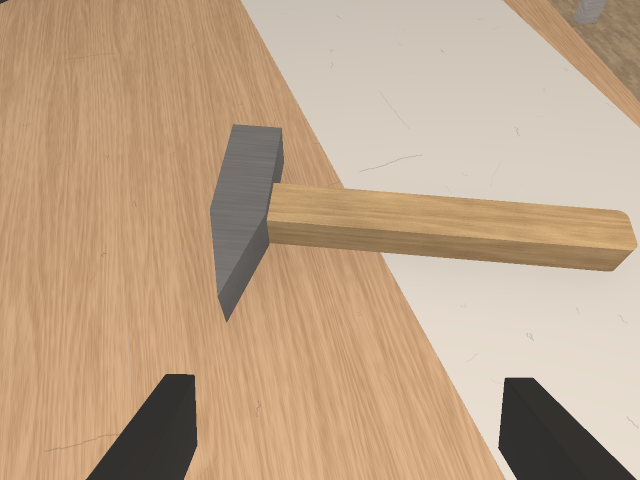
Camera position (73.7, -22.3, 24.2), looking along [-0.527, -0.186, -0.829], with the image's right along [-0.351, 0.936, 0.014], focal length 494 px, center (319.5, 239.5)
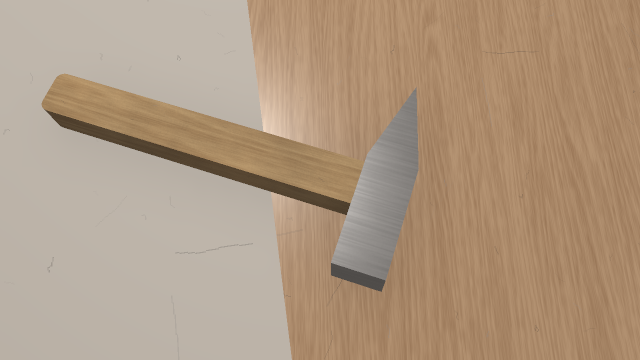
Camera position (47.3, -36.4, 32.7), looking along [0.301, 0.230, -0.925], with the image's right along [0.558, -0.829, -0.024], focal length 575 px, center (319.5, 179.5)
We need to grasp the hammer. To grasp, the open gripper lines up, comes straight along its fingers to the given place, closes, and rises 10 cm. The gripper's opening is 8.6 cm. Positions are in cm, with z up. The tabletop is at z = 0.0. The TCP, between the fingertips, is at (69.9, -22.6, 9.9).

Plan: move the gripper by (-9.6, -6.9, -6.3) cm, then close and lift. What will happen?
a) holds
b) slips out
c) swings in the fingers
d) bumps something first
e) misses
b

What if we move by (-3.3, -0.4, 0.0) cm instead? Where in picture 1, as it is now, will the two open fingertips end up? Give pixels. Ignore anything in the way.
(234, 307) and (504, 310)

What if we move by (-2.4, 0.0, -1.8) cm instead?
(241, 356) and (496, 358)

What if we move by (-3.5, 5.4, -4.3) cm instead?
(394, 404) and (625, 406)

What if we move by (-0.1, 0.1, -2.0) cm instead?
(213, 426) and (484, 428)
